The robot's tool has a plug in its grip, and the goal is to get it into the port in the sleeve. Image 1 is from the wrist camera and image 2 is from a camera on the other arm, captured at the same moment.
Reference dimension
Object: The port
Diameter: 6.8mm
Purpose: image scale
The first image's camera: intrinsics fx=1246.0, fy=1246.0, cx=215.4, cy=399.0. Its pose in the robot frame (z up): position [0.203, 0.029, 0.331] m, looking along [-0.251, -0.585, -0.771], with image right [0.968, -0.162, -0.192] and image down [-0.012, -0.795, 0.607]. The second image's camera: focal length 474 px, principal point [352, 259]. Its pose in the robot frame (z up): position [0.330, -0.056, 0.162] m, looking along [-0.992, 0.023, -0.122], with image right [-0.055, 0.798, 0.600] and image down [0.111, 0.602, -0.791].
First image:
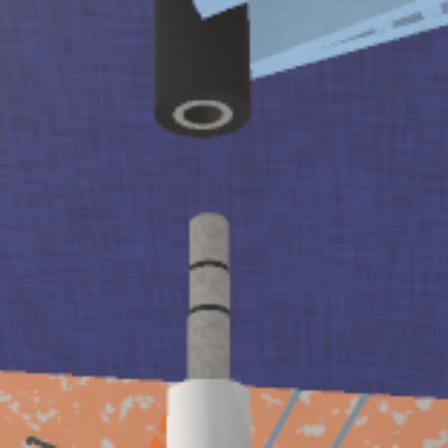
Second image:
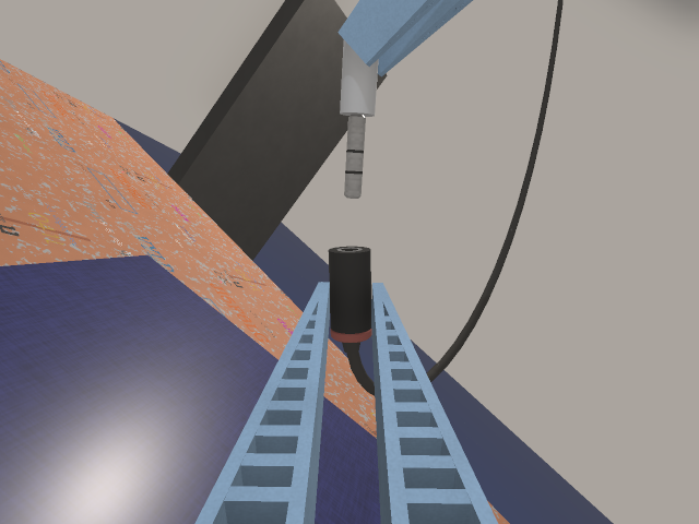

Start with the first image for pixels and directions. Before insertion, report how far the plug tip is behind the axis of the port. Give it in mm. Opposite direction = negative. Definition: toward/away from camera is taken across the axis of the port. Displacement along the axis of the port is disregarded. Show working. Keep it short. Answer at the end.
The first image: tip at [209, 218], port at [203, 114]
The second image: tip at [352, 198], port at [349, 249]
Let g be the gap along the axis, d the offset away from the first image's camera, and s the offset to the right in the first image
s ≈ 0.7 mm
In the first image it looks 16.4 mm out along the axis: 0.88 g + 0.48 d = 16.4
In the second image it looks 1.4 mm across the axis (right is positive): -0.95 d - 0.31 s = 1.4
Solving: g = 19.6 mm, d = -1.7 mm
So: -1.7
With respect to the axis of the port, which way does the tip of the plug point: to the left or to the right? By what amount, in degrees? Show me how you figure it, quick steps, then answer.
Tip at [209, 218]
30 mm back along its center line: [209, 393]
If it were straight, that would be at [212, 397]
The difference has a component of 3.4 px to the left
At about 6.5 px/mm, that's 3.4 / 6.5 = 0.5 mm
Its back end leans asin(0.5 / 30) = 1° that way, so its tip points to the right
So: right, 1°
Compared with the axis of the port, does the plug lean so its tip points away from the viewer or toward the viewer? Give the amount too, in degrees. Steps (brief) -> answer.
If it were straight, the plug would be seen about 66° from end-on
It's seen about 62° from end-on
Its back end leans 66 - 62 = 4° toward the viewer, so its tip points away from the viewer
So: away, 4°
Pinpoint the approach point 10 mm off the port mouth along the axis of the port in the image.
[204, 169]
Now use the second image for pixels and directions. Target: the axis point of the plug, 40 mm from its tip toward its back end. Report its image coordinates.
[359, 85]
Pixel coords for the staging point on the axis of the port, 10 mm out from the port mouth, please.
[349, 223]
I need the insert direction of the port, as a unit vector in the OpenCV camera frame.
[0.02, 0.98, 0.18]
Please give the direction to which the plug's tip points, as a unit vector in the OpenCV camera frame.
[-0.06, 0.98, 0.19]
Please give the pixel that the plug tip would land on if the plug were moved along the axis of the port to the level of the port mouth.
[353, 250]
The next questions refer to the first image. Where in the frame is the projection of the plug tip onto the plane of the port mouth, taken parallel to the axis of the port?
[207, 109]
